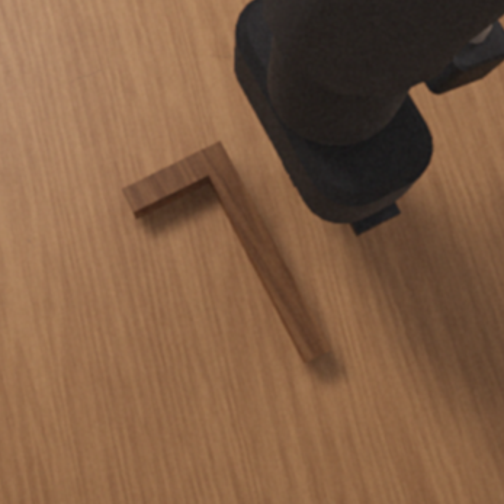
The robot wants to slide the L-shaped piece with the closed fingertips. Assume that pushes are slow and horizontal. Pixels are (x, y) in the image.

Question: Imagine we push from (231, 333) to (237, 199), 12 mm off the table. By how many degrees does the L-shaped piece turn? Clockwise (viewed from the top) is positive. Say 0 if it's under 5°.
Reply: 0
